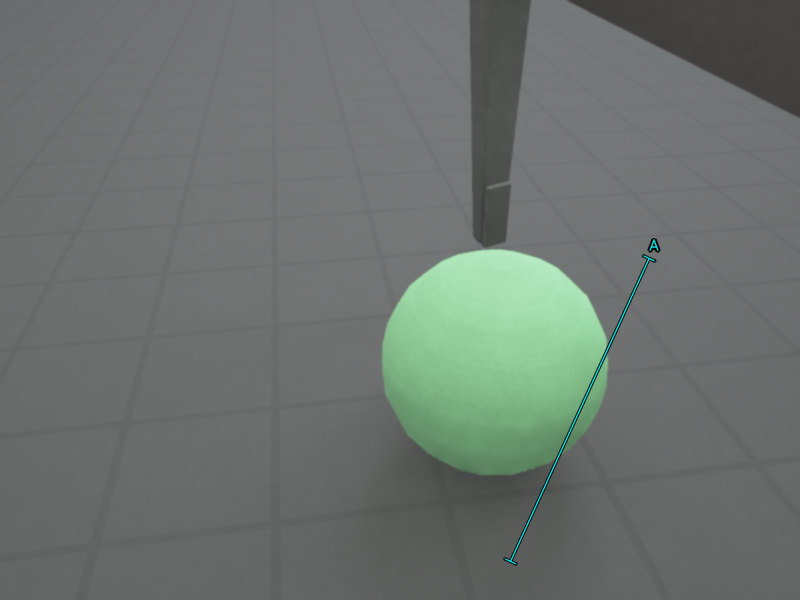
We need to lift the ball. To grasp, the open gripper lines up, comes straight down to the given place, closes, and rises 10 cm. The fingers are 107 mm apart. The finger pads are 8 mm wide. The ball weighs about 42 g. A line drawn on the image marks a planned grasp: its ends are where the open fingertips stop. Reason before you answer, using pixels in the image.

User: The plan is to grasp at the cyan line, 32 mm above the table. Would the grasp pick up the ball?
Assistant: Open fingertips: [510, 561] and [649, 258]
Way in: clear.
The fingers overlap it by 9 mm from their tips.
They only catch its edge, so the first finger pushes it aside.
Answer: No
